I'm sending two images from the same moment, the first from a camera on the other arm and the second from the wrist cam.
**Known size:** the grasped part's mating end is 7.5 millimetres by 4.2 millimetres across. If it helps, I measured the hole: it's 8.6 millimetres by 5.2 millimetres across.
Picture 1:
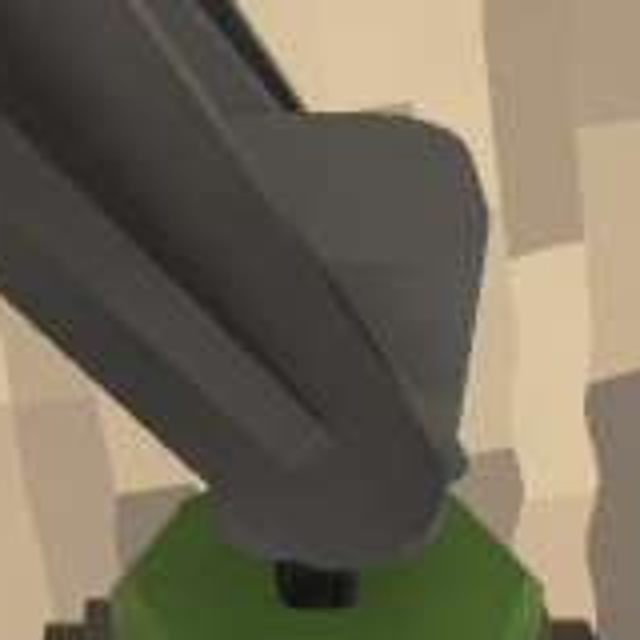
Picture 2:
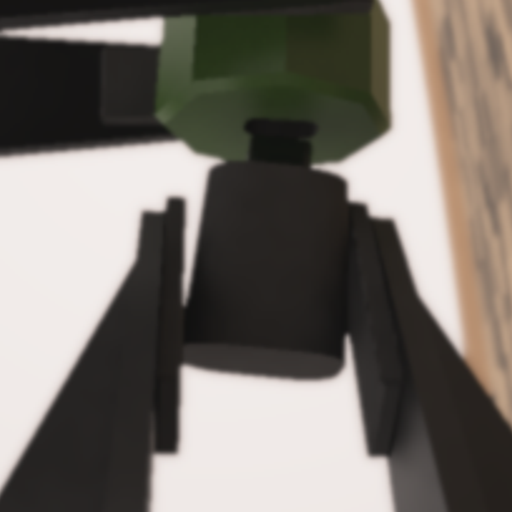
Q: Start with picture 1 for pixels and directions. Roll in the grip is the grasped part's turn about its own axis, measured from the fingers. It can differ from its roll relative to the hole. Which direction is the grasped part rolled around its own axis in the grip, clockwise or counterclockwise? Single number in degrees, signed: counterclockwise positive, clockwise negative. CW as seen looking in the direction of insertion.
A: 0
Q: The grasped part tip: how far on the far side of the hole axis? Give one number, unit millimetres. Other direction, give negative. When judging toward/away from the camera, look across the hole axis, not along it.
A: 0
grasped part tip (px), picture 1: (319,546)
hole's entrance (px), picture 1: (315,569)
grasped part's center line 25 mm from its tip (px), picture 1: (336,206)
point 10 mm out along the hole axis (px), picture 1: (321,440)
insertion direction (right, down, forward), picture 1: [0.00, 0.87, 0.50]
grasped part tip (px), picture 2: (280,143)
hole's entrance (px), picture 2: (280,128)
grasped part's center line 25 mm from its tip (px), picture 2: (261,349)
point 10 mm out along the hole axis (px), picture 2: (278,207)
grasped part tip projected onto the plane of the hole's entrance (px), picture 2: (281,129)
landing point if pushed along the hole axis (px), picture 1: (318,568)
